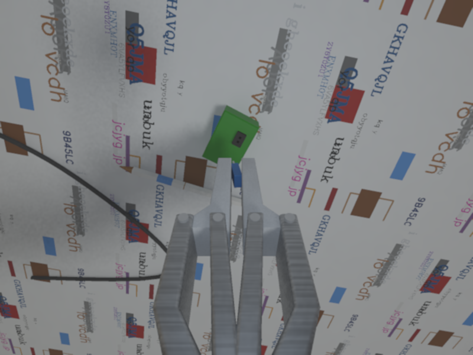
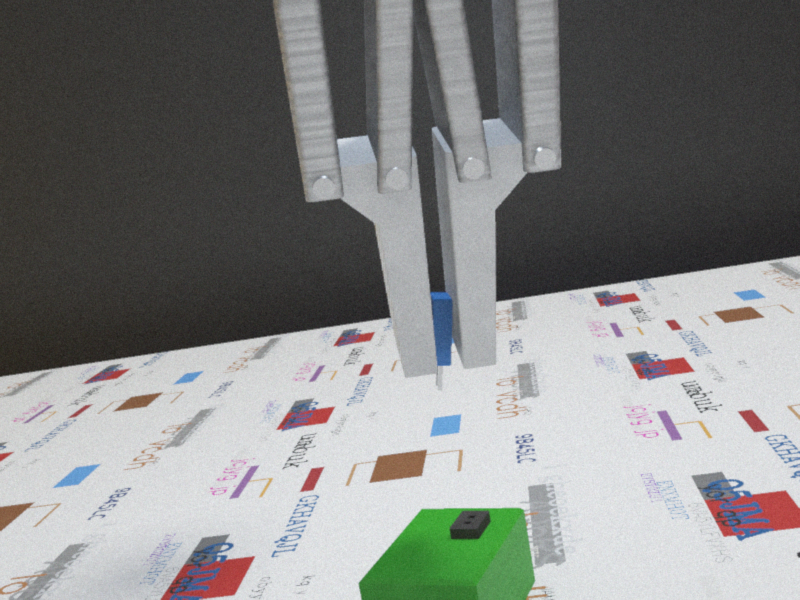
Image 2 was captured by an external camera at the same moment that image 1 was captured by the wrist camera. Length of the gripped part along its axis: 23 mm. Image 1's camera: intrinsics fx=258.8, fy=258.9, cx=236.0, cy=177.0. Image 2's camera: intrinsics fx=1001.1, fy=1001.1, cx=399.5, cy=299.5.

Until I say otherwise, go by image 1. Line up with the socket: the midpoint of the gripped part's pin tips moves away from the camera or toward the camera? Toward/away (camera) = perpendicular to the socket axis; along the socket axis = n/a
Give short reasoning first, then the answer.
Image 1: tip at (233, 164), socket at (238, 140)
Image 2: tip at (438, 387), socket at (469, 519)
Let g be the gap along the axis, d the offset away from image 1's camera, and s the offset to the right in image 1
s ≈ -1.8 mm
In image 1 it looks 15.6 mm out along the axis: 0.29 g + 0.96 d + 0.01 s = 15.6
In image 2 it looks 31.7 mm out along the axis: 0.92 g - 0.38 d - 0.01 s = 31.7
Solving: g = 36.6 mm, d = 5.2 mm
Answer: Toward
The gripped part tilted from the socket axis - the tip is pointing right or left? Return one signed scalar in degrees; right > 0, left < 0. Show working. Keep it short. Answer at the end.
Tip at (233, 164)
20 mm back along its center line: (237, 179)
If it were straight, that would be at (231, 177)
The difference has a component of 6.5 px right
At about 1.75 px/mm, that's 6.5 / 1.75 = 3.7 mm
Its back end leans asin(3.7 / 20) = 11° that way, so its tip points left
Answer: -11
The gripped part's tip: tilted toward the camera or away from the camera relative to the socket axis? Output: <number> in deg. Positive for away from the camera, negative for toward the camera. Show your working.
Tip at (233, 164)
20 mm back along its center line: (237, 179)
If it were straight, that would be at (231, 177)
The difference has a component of 1.4 px away from the camera
At about 1.58 px/mm, that's 1.4 / 1.58 = 0.9 mm
Its back end leans asin(0.9 / 20) = 3° that way, so its tip points toward the camera
Answer: -3
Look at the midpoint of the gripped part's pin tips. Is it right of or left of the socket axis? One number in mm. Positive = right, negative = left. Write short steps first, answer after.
Tip at (233, 164), socket at (238, 140)
Gap along the axis ≈ 36.4 mm
Pushed straight in, it lands at (235, 146)
Its miss has a component of 2.4 px left
Scale that way ≈ 1.31 px/mm
Offset = 2.4 / 1.31 = 1.8 mm
Answer: -1.8
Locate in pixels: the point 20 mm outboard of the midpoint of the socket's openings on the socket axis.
(237, 148)
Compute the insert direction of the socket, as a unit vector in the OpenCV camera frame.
[0.04, -0.43, 0.90]
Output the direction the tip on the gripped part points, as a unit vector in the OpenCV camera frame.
[-0.13, -0.48, 0.87]
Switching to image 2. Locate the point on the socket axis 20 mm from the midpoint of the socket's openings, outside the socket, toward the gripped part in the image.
(456, 444)
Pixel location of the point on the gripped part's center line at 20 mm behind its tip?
(440, 306)
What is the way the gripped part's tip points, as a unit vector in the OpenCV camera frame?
[-0.01, 0.98, 0.22]
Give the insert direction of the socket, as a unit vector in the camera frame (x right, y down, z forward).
[0.17, 0.97, 0.17]
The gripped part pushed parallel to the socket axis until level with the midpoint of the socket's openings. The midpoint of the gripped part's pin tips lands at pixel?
(463, 528)
